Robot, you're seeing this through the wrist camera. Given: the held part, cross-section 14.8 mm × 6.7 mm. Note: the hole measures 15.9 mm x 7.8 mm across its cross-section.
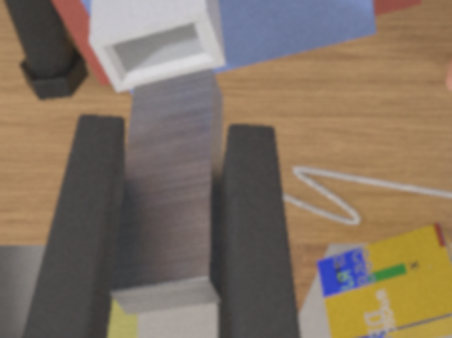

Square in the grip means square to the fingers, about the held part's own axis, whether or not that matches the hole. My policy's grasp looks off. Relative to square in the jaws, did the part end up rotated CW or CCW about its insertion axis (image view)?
CCW
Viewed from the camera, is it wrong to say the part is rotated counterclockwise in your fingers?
No
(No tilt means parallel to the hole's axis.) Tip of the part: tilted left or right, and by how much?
Right by 4°
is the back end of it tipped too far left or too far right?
left
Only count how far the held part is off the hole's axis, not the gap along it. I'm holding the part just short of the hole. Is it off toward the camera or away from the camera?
It's off away from the camera.
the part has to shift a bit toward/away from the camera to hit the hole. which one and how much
toward, 1.9 mm
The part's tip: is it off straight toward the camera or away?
Away, by 4°.
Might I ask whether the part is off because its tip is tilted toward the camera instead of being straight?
No
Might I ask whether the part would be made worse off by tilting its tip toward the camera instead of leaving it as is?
No
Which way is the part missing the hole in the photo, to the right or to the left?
It's missing it to the right.
